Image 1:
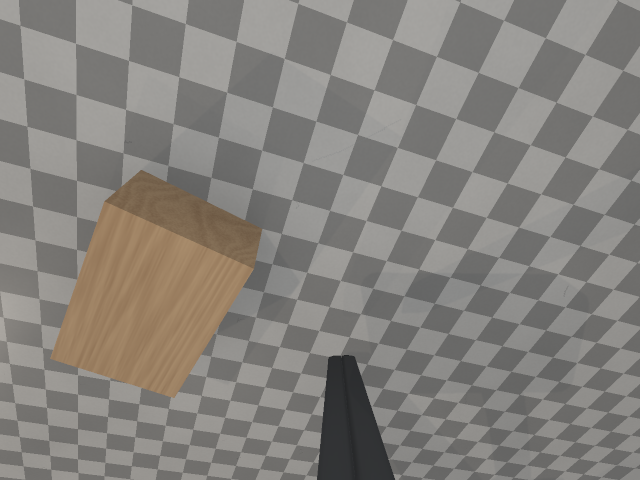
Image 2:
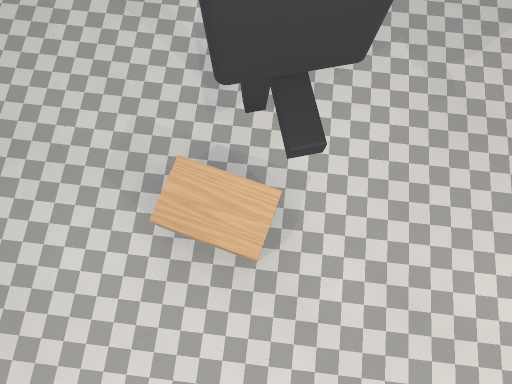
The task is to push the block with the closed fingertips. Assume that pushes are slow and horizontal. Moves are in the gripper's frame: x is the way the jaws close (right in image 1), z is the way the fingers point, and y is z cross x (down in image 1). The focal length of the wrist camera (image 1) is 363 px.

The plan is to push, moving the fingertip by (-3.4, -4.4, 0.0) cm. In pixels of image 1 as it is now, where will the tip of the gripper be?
(211, 246)

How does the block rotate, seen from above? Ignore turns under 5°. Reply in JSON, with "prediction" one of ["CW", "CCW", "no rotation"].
{"prediction": "CCW"}

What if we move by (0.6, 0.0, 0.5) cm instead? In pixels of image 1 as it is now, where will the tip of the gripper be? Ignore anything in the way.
(357, 352)

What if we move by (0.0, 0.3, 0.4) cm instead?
(339, 361)
